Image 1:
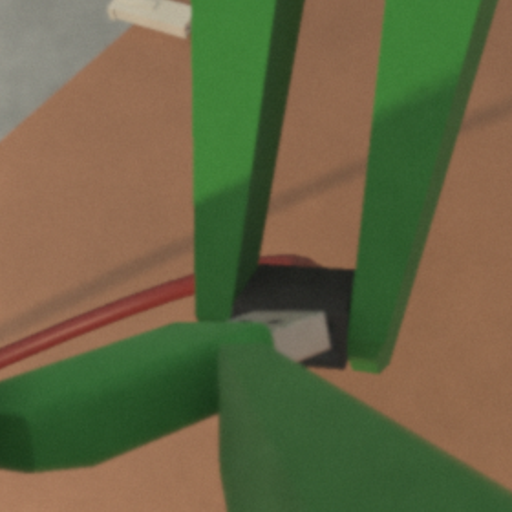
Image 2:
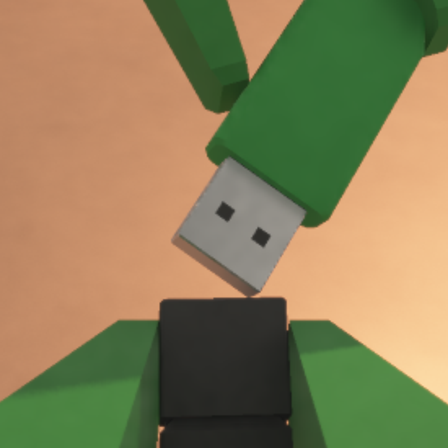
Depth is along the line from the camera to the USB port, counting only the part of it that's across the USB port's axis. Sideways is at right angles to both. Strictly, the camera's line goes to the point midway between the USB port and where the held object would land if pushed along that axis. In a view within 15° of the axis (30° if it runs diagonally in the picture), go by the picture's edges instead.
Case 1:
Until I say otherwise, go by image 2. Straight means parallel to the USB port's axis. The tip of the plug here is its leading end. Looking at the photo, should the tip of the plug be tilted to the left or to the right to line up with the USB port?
To the right.
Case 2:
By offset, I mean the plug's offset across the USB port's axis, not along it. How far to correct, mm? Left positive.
-0.8 mm
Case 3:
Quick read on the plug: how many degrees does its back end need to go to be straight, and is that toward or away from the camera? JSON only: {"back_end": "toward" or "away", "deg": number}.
{"back_end": "toward", "deg": 4.9}
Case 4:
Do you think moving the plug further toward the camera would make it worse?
Yes
